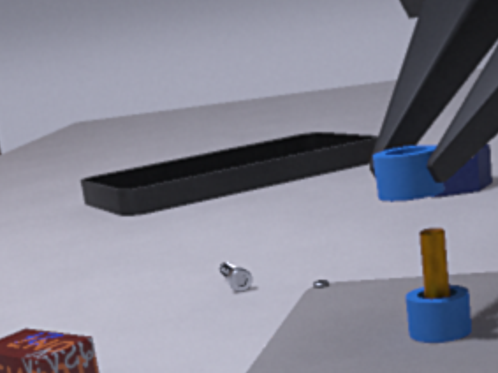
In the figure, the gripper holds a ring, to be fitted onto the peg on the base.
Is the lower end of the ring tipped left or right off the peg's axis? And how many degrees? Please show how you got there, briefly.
Lower end at (411, 194)
10 mm back along its center line: (407, 159)
If it were straight, that would be at (408, 159)
The difference has a component of 0.8 px left
At about 3.6 px/mm, that's 0.8 / 3.6 = 0.2 mm
Its rear end leans asin(0.2 / 10) = 1° that way, so its lower end points right
=> 1° right
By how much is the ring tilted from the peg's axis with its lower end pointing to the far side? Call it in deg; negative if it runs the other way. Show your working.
If it were straight, the ring would be seen about 79° from end-on
It's seen about 80° from end-on
Its rear end leans 80 - 79 = 1° to the far side, so its lower end points to the near side
=> -1
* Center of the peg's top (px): (431, 230)
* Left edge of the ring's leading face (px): (378, 199)
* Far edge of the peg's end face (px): (431, 227)
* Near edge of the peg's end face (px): (432, 232)
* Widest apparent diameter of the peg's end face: 23 px
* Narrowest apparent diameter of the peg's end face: 5 px
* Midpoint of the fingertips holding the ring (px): (404, 175)
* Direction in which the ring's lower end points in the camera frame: [0.16, 0.94, 0.29]
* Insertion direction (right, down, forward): [0.14, 0.94, 0.31]
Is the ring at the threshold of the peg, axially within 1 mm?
No
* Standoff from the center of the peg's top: 11.7 mm
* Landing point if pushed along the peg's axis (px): (414, 235)
